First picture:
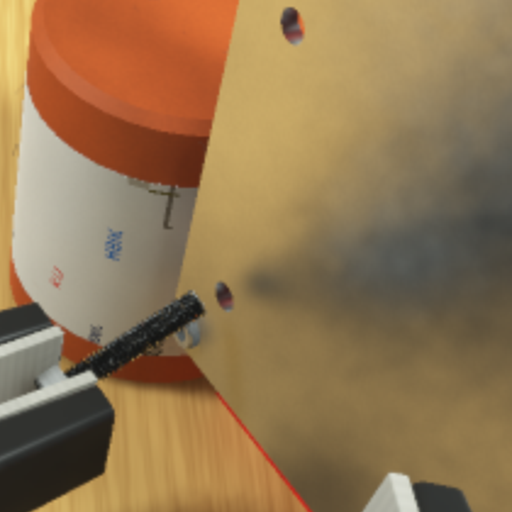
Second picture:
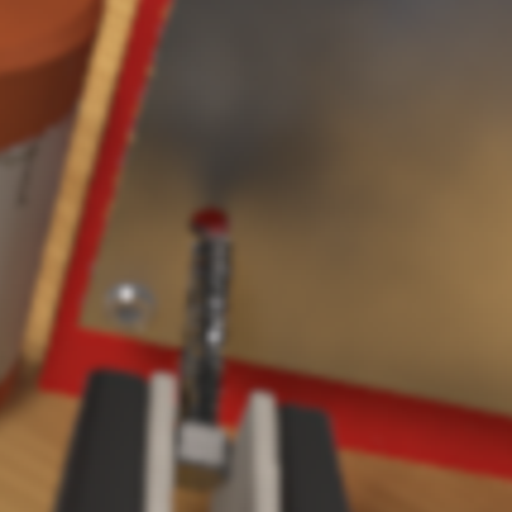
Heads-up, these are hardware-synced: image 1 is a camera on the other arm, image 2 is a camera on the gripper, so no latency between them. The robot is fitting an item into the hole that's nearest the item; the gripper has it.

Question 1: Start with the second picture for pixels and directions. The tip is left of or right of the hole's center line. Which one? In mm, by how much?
Right, 0.3 mm
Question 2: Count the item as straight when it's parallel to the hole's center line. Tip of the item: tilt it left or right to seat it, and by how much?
Left by 4°
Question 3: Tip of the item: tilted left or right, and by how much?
Right by 4°
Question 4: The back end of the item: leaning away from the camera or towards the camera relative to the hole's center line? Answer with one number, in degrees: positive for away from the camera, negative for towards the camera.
+19
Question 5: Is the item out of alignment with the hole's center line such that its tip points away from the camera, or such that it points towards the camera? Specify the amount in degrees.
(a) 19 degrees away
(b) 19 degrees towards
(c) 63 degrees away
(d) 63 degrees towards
b
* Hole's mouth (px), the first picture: (224, 296)
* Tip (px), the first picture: (198, 302)
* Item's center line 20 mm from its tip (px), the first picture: (96, 367)
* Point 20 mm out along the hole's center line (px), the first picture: (121, 334)
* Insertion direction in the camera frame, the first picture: [0.87, -0.33, 0.35]
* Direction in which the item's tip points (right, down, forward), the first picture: [0.84, -0.54, 0.09]
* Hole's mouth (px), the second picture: (210, 224)
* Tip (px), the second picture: (212, 244)
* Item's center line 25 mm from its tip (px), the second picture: (195, 437)
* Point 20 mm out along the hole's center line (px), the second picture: (208, 333)
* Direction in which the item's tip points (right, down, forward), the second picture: [0.06, -0.89, 0.46]
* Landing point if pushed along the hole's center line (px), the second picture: (213, 217)
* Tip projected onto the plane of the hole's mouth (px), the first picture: (225, 291)
